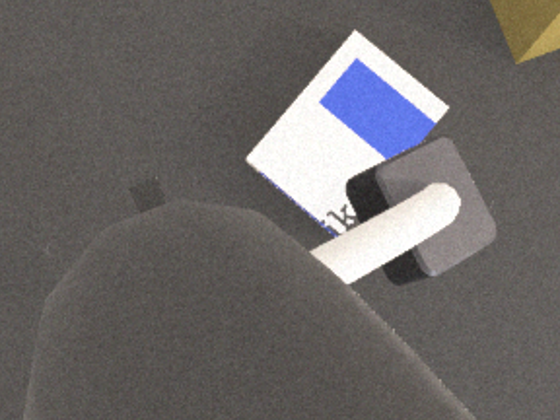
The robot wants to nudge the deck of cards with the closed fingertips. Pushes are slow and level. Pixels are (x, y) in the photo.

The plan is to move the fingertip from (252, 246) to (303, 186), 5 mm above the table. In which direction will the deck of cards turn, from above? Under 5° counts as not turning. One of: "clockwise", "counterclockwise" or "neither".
neither
